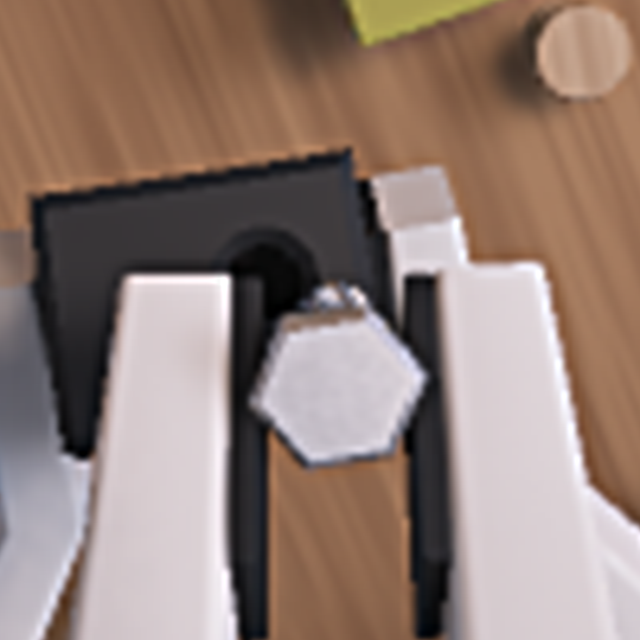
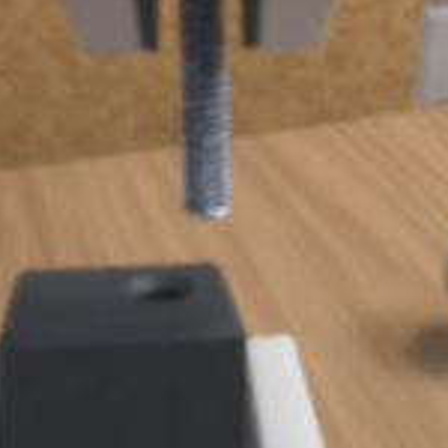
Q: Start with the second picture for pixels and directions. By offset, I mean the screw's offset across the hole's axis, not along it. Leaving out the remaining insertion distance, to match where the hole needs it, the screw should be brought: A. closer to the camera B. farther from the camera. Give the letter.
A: B

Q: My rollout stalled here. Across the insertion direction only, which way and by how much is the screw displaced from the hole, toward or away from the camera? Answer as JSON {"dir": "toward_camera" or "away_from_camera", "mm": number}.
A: {"dir": "toward_camera", "mm": 4.1}

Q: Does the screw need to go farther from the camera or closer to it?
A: Farther from the camera, by 4.1 mm.

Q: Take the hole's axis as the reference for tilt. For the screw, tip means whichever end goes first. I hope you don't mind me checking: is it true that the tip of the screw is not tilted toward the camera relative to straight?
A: Yes

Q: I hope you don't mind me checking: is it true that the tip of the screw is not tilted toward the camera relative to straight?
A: Yes

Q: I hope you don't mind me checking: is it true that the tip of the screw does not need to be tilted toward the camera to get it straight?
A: No

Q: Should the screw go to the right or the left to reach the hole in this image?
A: The left

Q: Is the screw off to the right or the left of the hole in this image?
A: The right

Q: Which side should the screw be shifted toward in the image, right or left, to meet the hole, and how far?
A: Left, 6.0 mm
